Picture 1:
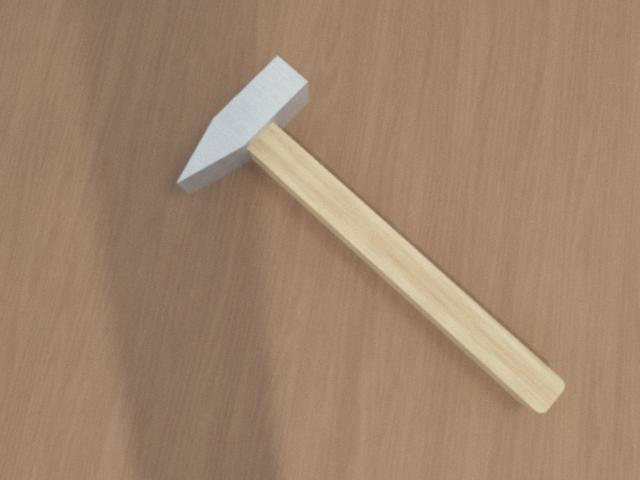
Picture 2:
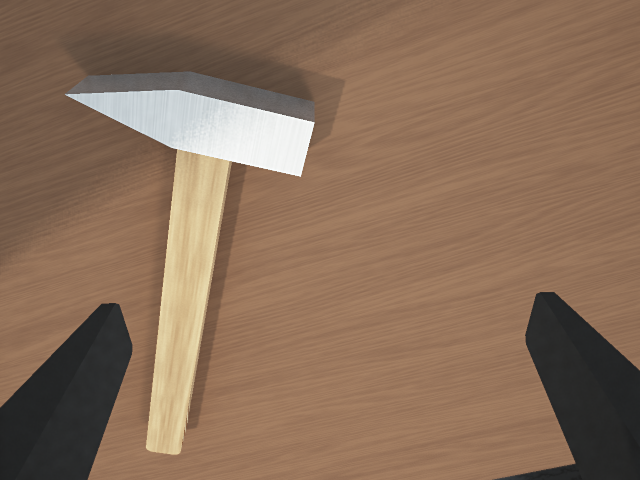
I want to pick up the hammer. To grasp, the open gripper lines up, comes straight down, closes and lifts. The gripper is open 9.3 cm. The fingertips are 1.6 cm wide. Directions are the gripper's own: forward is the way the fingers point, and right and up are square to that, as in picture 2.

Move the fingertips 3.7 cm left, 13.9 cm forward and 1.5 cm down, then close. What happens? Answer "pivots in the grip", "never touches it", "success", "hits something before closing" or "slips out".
success

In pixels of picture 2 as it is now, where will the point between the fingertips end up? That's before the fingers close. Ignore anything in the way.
[243, 143]

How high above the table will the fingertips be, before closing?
0.5 cm

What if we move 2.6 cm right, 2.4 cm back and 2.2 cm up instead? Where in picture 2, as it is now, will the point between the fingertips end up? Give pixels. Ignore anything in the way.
[483, 318]

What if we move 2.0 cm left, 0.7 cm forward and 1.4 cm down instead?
[248, 343]
